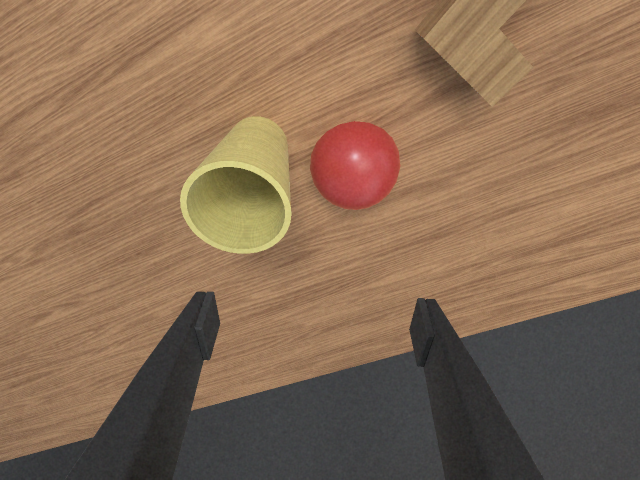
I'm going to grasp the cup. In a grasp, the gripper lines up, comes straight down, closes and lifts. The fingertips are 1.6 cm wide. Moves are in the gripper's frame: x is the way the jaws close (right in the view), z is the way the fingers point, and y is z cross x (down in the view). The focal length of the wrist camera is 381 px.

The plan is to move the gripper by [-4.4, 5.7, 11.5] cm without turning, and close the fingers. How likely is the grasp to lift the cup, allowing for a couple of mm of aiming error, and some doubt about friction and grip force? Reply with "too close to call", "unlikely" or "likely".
unlikely
